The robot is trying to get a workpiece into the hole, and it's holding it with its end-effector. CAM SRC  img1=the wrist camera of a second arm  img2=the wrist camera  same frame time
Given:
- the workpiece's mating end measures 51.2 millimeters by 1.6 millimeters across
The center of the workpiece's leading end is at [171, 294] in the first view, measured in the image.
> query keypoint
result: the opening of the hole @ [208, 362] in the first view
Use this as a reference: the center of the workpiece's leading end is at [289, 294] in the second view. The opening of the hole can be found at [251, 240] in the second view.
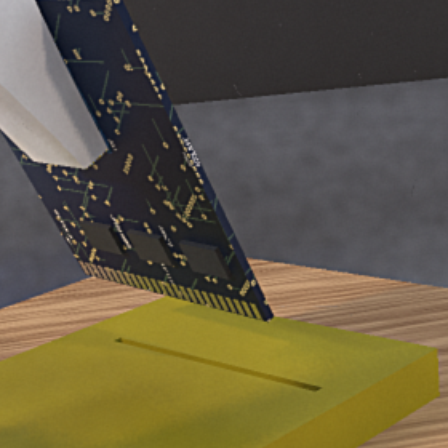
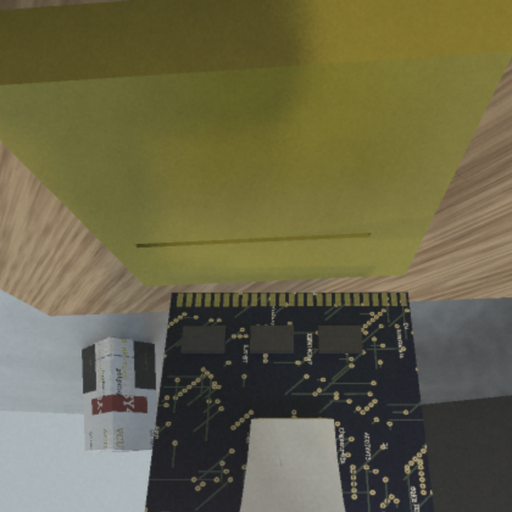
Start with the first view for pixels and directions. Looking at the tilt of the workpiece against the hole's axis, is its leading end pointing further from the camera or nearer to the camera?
further

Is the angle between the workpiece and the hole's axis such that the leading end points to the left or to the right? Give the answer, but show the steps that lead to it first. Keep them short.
Leading end at [171, 294]
30 mm back along its center line: [102, 165]
If it were straight, that would be at [153, 135]
The difference has a component of 52.7 px to the left
At about 5.7 px/mm, that's 52.7 / 5.7 = 9.2 mm
Its rear end leans asin(9.2 / 30) = 18° that way, so its leading end points to the right
=> right

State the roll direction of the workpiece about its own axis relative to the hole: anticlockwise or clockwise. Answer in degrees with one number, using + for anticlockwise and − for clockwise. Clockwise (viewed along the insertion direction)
-3

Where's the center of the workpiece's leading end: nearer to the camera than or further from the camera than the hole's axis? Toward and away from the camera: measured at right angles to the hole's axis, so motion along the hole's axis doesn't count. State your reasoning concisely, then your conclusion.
The first view: leading end at [171, 294], hole at [208, 362]
The second view: leading end at [289, 294], hole at [251, 240]
Let g be the gap along the axis, d the offset away from the first view's camera, and s the offset to the right in the first view
s ≈ -5.4 mm
In the first view it looks 13.3 mm out along the axis: 0.94 g + 0.35 d + 0.01 s = 13.3
In the second view it looks 7.9 mm across the axis (right is positive): 0.8 d - 0.6 s = 7.9
Solving: g = 12.0 mm, d = 5.8 mm
=> further
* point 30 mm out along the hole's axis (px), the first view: [191, 203]
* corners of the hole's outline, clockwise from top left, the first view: [113, 341], [121, 337], [321, 387], [314, 391]
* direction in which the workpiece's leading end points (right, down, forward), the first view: [0.39, 0.75, 0.53]
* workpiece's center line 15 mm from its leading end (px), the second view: [289, 350]
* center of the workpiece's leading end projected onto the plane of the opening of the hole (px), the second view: [288, 238]
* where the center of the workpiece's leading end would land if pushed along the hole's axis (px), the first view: [178, 354]

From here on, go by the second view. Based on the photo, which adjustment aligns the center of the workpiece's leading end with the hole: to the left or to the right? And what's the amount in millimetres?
8.0 mm left

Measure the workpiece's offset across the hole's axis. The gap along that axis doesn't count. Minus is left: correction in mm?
-8.0 mm
